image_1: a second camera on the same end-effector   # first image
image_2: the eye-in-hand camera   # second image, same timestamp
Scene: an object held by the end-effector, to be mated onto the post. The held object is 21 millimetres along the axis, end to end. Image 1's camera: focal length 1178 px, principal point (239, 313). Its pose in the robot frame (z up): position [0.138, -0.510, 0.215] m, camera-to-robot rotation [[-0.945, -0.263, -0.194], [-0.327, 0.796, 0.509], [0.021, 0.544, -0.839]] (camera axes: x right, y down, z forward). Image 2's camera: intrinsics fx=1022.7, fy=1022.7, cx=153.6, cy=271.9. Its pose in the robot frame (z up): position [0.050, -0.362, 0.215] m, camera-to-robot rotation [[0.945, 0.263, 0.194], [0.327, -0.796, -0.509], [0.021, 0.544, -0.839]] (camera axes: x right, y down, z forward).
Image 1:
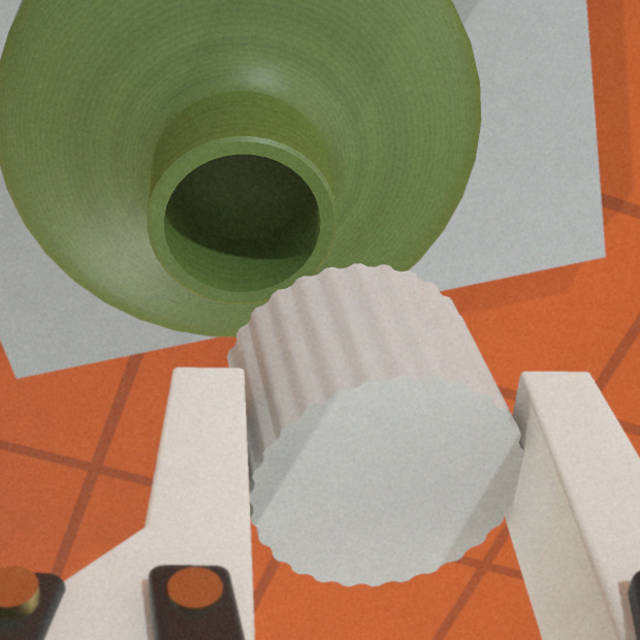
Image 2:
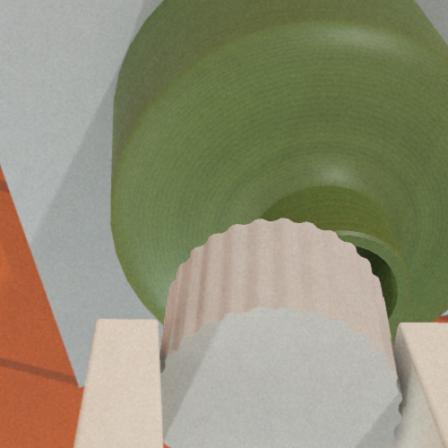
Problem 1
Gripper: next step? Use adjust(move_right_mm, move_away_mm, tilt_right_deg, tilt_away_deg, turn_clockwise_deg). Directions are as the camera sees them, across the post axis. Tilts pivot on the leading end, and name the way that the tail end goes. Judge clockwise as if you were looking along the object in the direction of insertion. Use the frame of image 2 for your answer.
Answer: adjust(9.2, 13.3, 6, 3, 0)
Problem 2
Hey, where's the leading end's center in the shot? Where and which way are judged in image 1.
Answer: (347, 369)
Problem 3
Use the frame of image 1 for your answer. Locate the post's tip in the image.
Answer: (242, 225)
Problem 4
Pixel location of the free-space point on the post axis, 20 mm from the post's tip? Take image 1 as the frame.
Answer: (246, 307)
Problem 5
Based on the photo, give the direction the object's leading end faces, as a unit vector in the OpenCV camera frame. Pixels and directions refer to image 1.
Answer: [-0.13, -0.56, 0.82]
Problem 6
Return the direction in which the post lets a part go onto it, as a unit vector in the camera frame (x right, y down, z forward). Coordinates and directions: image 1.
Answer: [-0.02, -0.54, 0.84]
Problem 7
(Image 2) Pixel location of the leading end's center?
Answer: (274, 313)
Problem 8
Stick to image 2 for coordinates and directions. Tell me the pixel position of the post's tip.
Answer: (334, 298)
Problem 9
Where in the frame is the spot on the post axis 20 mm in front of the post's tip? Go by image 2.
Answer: (357, 376)
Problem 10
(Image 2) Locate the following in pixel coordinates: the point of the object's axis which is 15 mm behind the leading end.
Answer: (275, 377)
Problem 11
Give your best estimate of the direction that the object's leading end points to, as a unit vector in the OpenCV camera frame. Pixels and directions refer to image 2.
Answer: [0.09, -0.52, 0.85]
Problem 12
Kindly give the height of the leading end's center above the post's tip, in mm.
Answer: 18.3 mm
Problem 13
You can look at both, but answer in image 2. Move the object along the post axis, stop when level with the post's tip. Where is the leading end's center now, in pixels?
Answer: (260, 245)
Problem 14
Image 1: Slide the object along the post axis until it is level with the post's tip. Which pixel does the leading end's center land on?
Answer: (334, 290)
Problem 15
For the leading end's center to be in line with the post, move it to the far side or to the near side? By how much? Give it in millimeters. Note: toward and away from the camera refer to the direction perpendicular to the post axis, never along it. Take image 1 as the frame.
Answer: Near side, 11.7 mm
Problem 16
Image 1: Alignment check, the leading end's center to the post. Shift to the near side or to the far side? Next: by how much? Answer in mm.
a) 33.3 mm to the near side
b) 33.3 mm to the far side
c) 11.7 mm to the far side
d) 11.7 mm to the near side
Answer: d
